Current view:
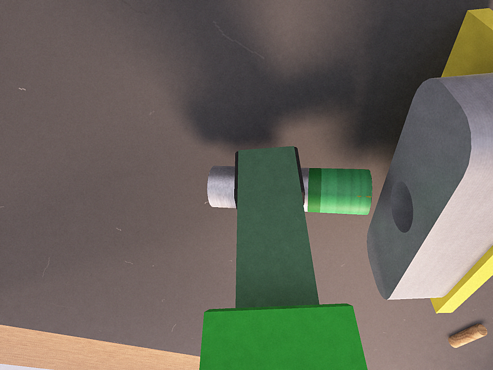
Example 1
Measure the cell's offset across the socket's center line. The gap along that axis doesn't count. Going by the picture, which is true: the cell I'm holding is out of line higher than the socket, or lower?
higher
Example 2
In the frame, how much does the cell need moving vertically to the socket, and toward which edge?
6.2 mm, toward the bottom edge
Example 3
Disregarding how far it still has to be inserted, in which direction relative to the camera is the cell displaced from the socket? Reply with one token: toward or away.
away
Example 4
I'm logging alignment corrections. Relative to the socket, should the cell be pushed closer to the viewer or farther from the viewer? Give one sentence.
It should be pushed closer to the viewer.
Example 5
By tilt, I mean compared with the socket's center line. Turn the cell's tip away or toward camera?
away
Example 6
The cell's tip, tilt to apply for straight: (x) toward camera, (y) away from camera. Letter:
y
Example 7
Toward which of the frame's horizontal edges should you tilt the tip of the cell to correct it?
Toward the top edge
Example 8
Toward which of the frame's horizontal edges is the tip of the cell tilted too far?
Toward the bottom edge
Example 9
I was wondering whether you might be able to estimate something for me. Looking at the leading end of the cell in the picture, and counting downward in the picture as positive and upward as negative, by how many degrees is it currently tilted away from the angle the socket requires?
+6°
